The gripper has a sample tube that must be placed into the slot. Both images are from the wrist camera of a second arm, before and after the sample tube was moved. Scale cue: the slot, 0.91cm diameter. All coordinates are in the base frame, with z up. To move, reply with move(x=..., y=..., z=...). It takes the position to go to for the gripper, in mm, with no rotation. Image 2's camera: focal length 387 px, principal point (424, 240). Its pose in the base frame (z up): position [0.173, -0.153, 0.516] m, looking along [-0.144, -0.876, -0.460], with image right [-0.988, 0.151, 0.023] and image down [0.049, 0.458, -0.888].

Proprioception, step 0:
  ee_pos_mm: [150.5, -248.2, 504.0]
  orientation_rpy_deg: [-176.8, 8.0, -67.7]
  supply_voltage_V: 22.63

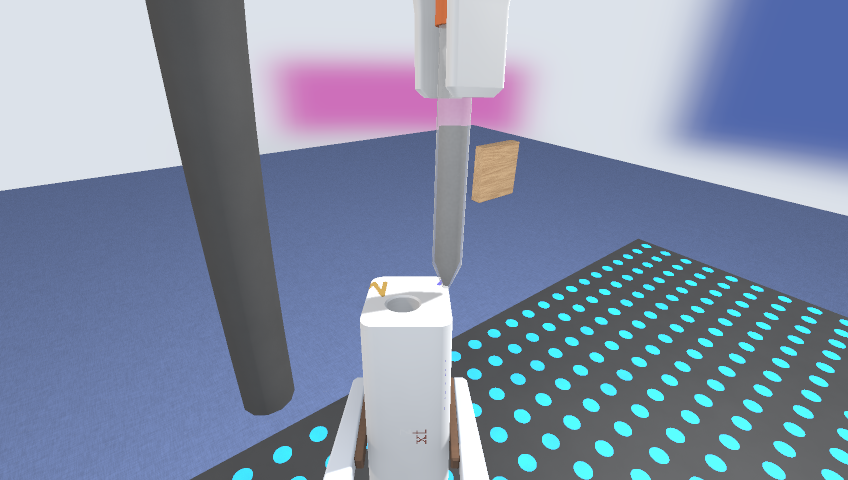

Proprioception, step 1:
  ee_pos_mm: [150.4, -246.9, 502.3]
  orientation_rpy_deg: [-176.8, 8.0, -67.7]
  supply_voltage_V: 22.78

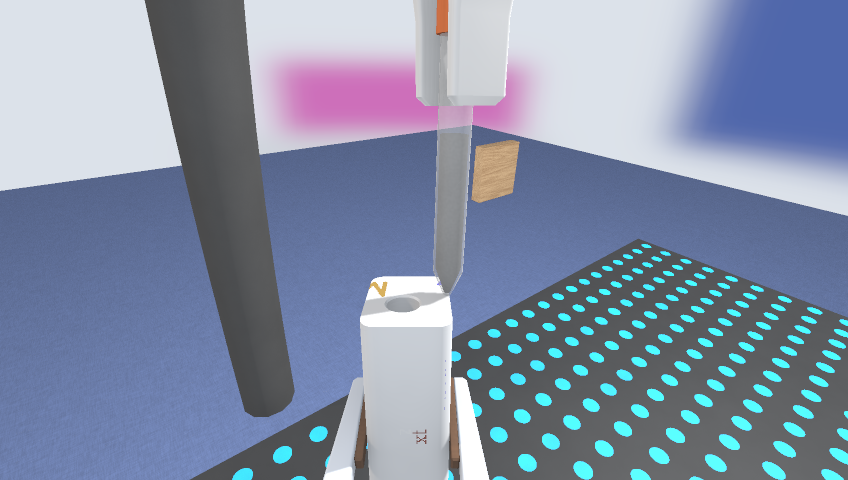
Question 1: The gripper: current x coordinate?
150.4 mm
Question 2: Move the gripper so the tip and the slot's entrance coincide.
move(x=163.3, y=-243.6, z=502.6)
